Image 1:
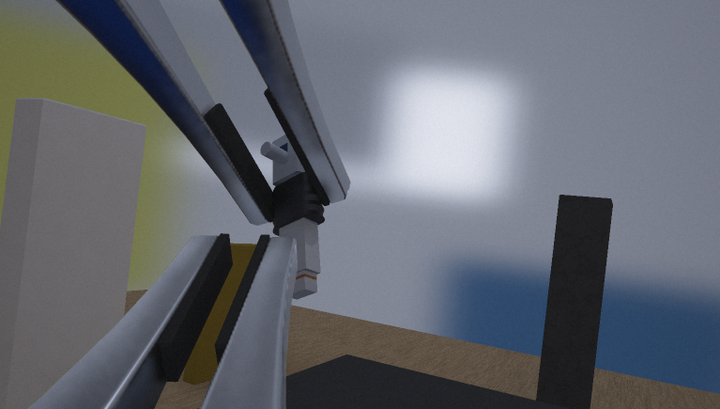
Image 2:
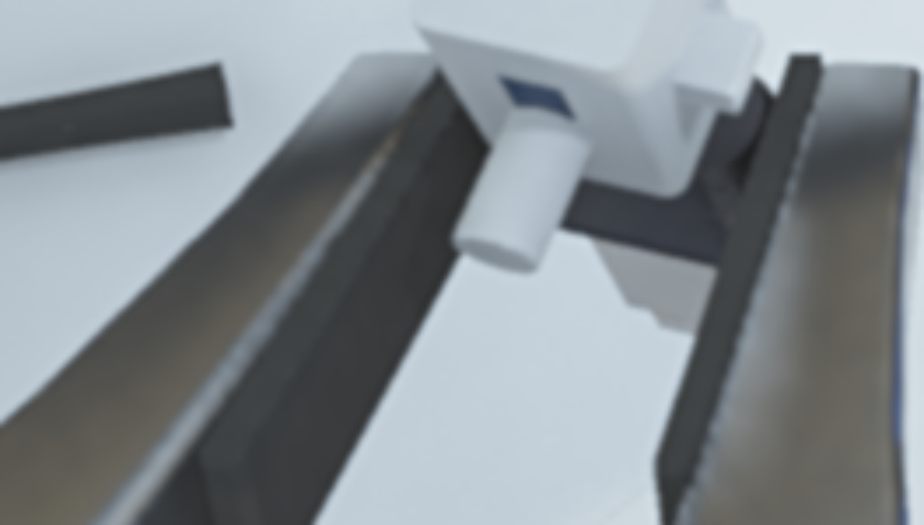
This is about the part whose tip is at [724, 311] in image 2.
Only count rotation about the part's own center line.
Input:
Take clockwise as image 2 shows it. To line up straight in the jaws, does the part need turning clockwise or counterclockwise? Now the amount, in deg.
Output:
13.0° counterclockwise
